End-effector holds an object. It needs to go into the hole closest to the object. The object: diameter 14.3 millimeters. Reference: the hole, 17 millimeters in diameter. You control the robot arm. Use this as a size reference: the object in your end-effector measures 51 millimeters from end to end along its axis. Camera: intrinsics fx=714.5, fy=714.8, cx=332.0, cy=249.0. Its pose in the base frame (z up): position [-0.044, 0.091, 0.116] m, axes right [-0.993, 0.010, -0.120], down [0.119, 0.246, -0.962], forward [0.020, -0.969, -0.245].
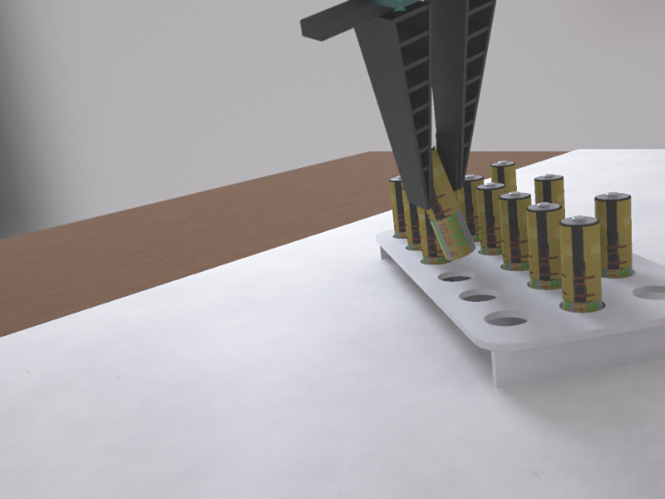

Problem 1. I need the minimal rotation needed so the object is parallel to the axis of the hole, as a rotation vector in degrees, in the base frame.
[0, -17, 0]
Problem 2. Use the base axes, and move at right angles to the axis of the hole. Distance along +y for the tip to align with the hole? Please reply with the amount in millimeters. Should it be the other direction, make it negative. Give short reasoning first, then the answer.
Move right ≈ -3.0 mm, along [-0.99, 0.16, 0.00]
Move to the far side ≈ 3.0 mm, along [-0.16, -0.99, 0.00]
y: -3.0 × 0.16 + 3.0 × -0.99 = -3.4 mm
Answer: -3.4
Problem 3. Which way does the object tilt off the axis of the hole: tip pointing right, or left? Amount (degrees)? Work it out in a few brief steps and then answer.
Tip at (461, 253)
30 mm back along its center line: (436, 193)
If it were straight, that would be at (455, 188)
The difference has a component of 19.9 px left
At about 2.29 px/mm, that's 19.9 / 2.29 = 8.7 mm
Its top leans asin(8.7 / 30) = 17° that way, so its tip points right
Answer: 17° right
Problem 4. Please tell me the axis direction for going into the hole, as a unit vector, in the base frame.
[0.00, 0.00, -1.00]
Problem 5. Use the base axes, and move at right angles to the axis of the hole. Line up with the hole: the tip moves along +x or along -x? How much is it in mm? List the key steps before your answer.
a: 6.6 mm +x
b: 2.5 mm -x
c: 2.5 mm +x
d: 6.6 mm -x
Move right ≈ -3.0 mm, along [-0.99, 0.16, 0.00]
Move to the far side ≈ 3.0 mm, along [-0.16, -0.99, 0.00]
x: -3.0 × -0.99 + 3.0 × -0.16 = 2.5 mm
Answer: c
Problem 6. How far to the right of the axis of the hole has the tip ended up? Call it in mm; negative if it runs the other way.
3.0
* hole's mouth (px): (456, 276)
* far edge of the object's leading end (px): (460, 248)
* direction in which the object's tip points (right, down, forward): [0.41, 0.89, 0.23]
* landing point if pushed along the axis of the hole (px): (462, 277)
